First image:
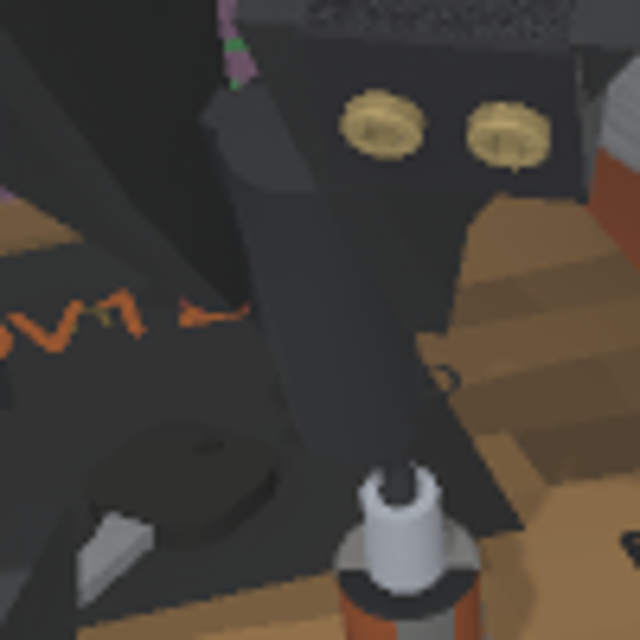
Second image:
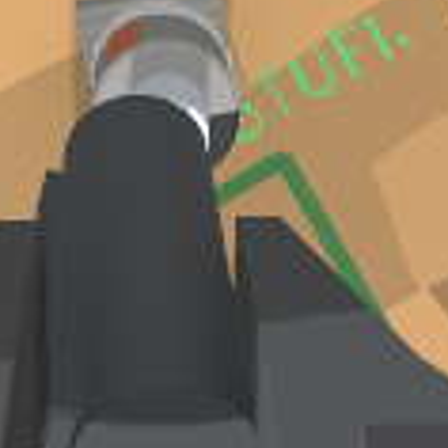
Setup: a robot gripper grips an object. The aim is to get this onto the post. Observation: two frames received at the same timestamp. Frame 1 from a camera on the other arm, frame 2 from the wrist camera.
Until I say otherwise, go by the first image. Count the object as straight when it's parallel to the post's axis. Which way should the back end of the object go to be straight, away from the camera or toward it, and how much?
Away from the camera, 13 degrees.
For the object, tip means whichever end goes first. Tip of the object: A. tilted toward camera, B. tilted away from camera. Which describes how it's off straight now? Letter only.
B
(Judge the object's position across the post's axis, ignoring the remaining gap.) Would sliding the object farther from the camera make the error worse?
Yes
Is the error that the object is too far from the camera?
Yes
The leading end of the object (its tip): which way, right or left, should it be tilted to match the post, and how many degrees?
Left, 2°
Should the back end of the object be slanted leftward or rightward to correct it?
It should be slanted rightward.
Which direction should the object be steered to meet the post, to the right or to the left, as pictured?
It should be steered to the right.
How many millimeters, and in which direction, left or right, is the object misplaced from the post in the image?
3.2 mm, left
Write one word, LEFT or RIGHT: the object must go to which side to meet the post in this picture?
RIGHT
